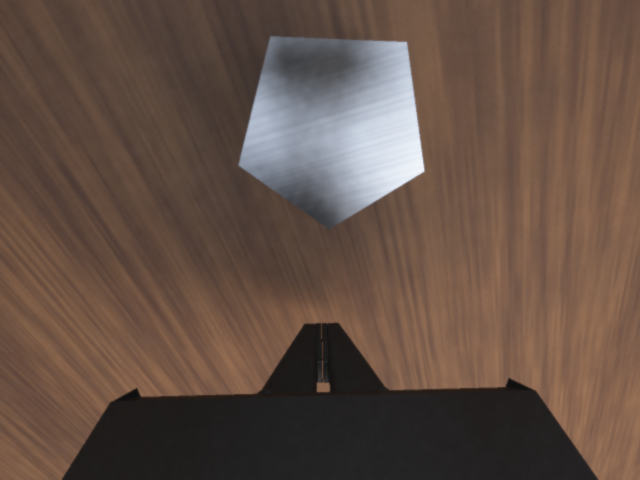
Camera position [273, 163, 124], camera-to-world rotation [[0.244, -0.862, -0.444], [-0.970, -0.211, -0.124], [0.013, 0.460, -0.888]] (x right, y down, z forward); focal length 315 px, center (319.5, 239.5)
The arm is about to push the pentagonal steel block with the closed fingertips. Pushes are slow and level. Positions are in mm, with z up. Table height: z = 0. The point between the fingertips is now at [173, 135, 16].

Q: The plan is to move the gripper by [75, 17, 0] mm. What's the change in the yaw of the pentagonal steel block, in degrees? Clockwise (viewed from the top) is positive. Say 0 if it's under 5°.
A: 0

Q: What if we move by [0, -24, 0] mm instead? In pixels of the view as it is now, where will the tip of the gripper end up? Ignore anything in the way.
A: [371, 341]

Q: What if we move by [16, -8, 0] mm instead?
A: [348, 308]

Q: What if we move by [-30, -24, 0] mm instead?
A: [353, 383]

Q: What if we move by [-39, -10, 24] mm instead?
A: [322, 440]
